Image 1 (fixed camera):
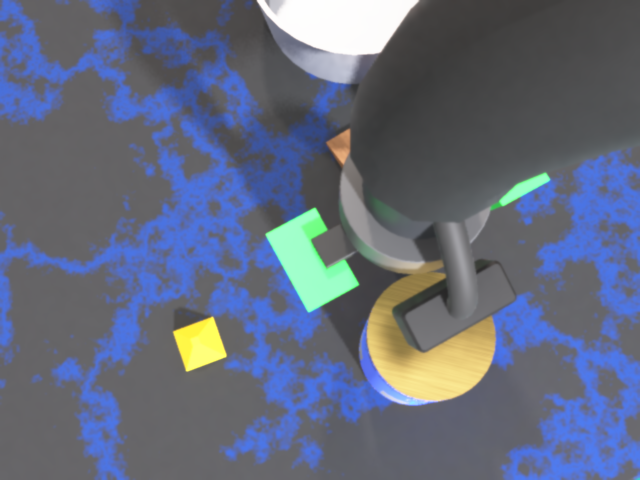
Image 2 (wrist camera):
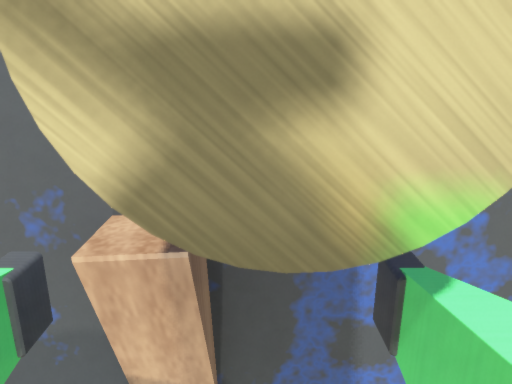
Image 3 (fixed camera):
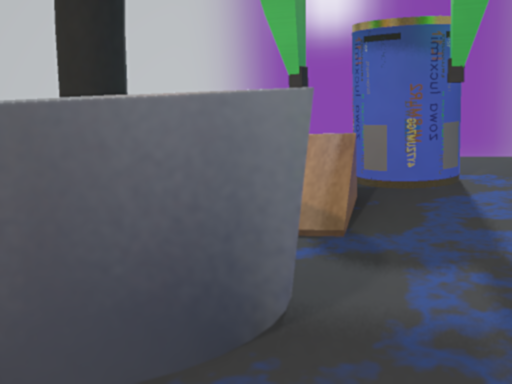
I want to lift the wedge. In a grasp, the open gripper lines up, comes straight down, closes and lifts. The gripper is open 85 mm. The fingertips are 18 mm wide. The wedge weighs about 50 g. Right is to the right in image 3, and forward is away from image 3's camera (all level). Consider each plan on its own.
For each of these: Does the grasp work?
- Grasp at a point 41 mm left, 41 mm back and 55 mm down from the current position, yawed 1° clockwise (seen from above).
Yes
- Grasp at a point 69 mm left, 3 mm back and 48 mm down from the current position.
No
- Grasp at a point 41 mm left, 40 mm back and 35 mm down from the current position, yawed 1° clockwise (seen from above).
No
